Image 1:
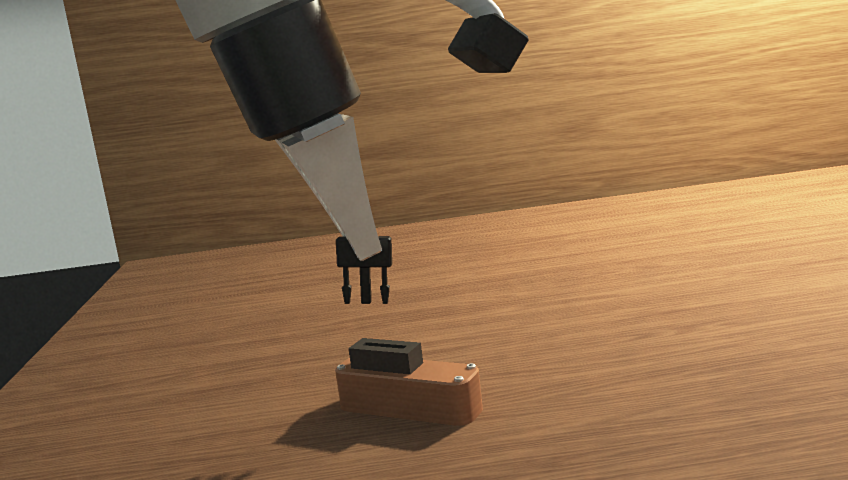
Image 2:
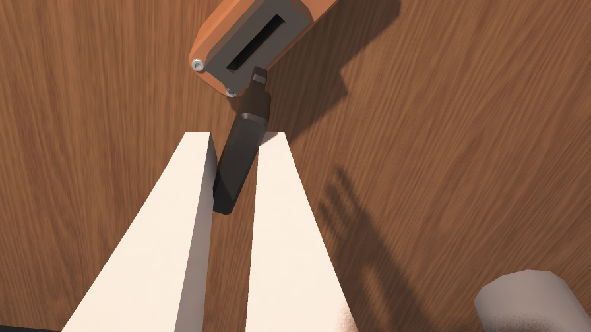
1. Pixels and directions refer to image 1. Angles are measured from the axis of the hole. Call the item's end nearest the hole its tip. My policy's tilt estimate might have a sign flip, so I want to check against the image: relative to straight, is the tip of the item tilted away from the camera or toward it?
The tip is tilted toward the camera.
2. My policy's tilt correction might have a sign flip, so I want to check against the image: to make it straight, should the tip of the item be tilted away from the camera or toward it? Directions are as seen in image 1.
The tip should be tilted away from the camera.
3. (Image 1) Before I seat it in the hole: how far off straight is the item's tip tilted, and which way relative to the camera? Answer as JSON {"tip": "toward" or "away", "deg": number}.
{"tip": "toward", "deg": 2}
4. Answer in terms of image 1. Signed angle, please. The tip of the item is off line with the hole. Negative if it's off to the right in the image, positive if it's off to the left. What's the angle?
5°
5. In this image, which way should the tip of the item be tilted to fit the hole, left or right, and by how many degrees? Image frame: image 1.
Right, 5 degrees
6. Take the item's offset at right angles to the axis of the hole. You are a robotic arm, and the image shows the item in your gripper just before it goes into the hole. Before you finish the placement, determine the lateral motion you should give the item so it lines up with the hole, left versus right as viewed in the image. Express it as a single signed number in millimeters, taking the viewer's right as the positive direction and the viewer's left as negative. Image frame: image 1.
+7.3 mm
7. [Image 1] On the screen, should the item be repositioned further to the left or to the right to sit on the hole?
It should be repositioned further to the right.
